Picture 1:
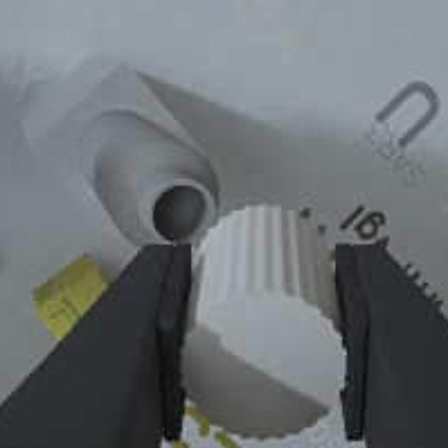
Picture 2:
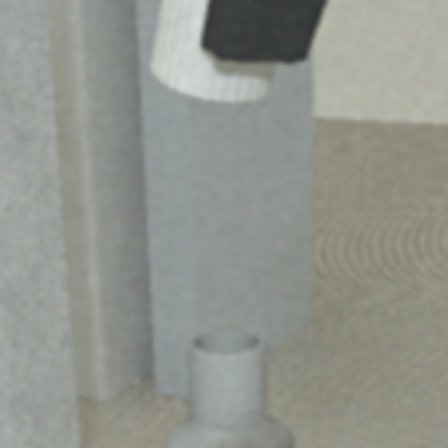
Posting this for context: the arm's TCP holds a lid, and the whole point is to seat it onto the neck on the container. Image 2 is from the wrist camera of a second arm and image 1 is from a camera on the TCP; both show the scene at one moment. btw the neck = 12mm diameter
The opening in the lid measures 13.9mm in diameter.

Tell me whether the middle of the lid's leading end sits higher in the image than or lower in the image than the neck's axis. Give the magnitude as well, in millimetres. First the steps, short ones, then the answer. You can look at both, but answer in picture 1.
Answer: Leading end at (263, 269), neck at (181, 214)
Gap along the axis ≈ 39.0 mm
Pushed straight on, it lands at (200, 213)
Its miss has a component of 0.3 px toward the top of the picture
Scale that way ≈ 6.02 px/mm
Offset = 0.3 / 6.02 = 0.0 mm
Final answer: 0.0 mm
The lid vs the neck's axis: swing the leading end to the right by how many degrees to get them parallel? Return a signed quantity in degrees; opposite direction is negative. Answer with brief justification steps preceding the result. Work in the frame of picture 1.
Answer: Leading end at (263, 269)
20 mm back along its center line: (263, 338)
If it were straight, that would be at (311, 313)
The difference has a component of 45.9 px to the left
At about 8.8 px/mm, that's 45.9 / 8.8 = 5.2 mm
Its back end leans asin(5.2 / 20) = 15° that way, so its leading end points to the right
Final answer: -15
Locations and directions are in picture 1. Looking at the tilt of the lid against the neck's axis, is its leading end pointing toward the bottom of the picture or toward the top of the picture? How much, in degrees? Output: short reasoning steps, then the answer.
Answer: Leading end at (263, 269)
20 mm back along its center line: (263, 338)
If it were straight, that would be at (311, 313)
The difference has a component of 23.9 px toward the bottom of the picture
At about 8.77 px/mm, that's 23.9 / 8.77 = 2.7 mm
Its back end leans asin(2.7 / 20) = 8° that way, so its leading end points toward the top of the picture
Final answer: Up, 8°
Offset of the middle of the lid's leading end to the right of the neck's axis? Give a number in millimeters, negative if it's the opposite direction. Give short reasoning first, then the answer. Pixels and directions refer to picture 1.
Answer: Leading end at (263, 269), neck at (181, 214)
Gap along the axis ≈ 39.0 mm
Pushed straight on, it lands at (200, 213)
Its miss has a component of 18.9 px to the right
Scale that way ≈ 5.99 px/mm
Offset = 18.9 / 5.99 = 3.2 mm
Final answer: 3.2
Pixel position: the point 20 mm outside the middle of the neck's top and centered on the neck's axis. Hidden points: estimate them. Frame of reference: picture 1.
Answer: (207, 240)
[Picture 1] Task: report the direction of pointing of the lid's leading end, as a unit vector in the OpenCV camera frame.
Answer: [0.00, -0.34, 0.94]
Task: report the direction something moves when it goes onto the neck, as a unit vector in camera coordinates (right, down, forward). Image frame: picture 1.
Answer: [-0.26, -0.20, 0.94]
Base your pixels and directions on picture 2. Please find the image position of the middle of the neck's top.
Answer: (226, 341)
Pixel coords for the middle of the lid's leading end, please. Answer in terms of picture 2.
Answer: (211, 76)
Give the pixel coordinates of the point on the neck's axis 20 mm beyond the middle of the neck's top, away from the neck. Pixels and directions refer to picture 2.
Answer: (222, 212)
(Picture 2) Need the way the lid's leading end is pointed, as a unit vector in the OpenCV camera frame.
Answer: [-0.15, 0.79, 0.60]
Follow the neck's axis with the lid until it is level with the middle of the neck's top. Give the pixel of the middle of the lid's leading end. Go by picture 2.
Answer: (218, 335)
